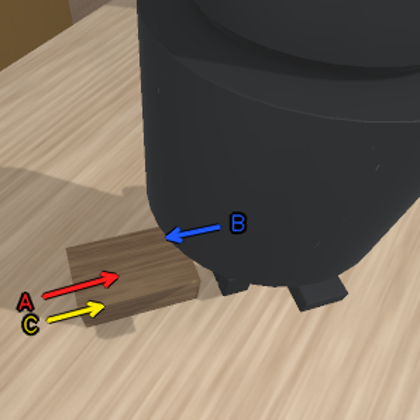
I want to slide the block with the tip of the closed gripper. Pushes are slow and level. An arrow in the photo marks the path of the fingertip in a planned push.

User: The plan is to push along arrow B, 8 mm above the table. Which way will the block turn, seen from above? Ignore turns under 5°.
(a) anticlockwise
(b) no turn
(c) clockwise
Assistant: a
